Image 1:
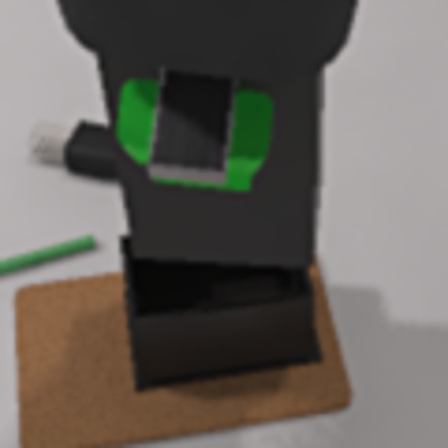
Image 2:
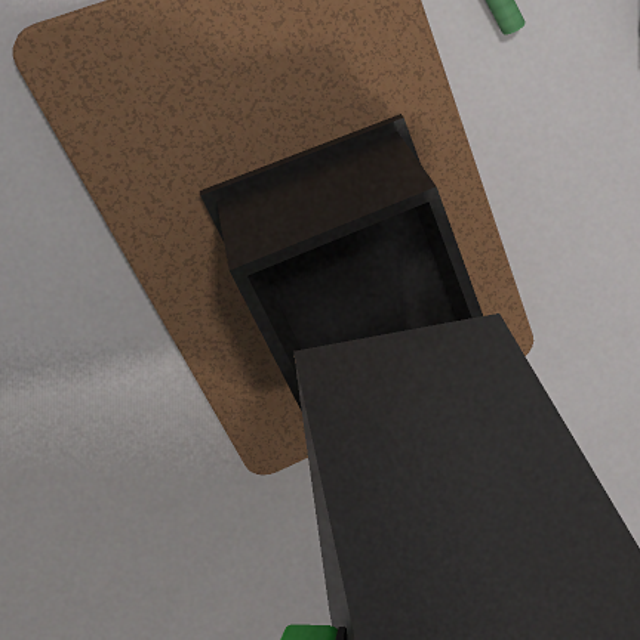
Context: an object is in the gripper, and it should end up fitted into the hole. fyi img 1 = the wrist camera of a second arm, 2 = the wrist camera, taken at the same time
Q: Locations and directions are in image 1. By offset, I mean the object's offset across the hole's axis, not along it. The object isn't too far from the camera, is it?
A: No, it isn't.
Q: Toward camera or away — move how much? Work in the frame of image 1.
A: 3 mm away from the camera.
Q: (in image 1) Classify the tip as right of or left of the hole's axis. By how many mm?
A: 5 mm right
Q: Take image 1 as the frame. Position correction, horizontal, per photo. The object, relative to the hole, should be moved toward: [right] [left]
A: Left
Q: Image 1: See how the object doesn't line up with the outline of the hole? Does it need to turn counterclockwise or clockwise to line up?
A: counterclockwise
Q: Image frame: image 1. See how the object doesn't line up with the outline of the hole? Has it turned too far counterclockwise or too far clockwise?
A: clockwise
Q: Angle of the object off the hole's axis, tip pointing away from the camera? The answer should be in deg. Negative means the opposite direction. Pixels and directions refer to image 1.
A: 2
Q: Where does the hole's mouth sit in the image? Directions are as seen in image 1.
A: x=214, y=265
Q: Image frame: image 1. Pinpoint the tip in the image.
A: x=229, y=221
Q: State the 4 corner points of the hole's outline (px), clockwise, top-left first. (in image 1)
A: x=125, y=239, x=289, y=215, x=308, y=292, x=135, y=318
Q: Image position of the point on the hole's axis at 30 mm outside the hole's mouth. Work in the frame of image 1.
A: x=207, y=193
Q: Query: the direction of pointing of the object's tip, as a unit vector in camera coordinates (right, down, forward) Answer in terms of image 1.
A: [0.01, 0.60, 0.80]
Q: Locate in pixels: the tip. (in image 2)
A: x=410, y=466
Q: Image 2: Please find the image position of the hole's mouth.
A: x=392, y=357
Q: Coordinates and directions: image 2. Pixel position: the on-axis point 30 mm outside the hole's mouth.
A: x=438, y=464
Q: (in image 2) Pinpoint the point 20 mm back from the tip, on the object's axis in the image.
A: x=442, y=557
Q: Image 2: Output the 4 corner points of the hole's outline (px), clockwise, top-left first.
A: x=247, y=275, x=428, y=201, x=511, y=425, x=358, y=498
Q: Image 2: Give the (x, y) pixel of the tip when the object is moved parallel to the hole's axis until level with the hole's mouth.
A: x=380, y=389
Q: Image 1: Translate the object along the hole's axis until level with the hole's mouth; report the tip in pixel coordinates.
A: x=234, y=272
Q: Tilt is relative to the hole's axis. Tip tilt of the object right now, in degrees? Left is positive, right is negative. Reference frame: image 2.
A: -2°
